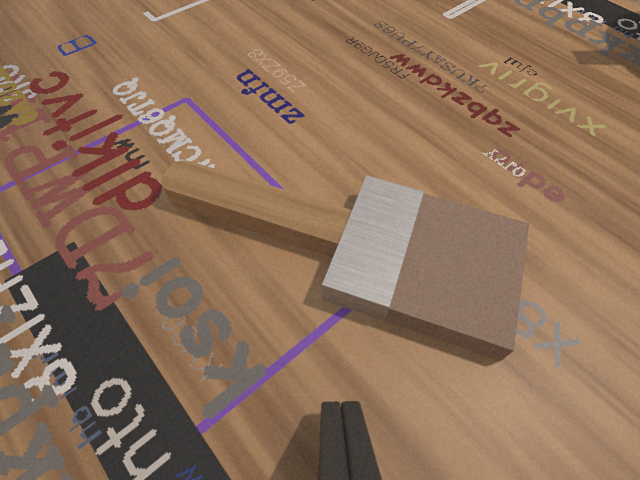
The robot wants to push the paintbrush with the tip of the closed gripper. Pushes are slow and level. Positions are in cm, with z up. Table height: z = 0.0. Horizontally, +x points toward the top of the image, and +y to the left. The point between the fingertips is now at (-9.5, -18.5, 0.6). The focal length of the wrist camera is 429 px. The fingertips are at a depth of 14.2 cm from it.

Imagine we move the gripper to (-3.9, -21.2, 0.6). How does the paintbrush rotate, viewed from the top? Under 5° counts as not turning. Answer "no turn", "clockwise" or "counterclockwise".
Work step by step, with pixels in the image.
The push goes from (340, 413) to (403, 266).
In the image, it goes mostly up.
The center of mass is at (367, 241).
The push's line passes right of the center of mass.
Pushing up, right of the center of mass, turns it counterclockwise.
Answer: counterclockwise

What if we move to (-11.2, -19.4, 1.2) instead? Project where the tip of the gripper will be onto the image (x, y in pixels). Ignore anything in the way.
(374, 471)
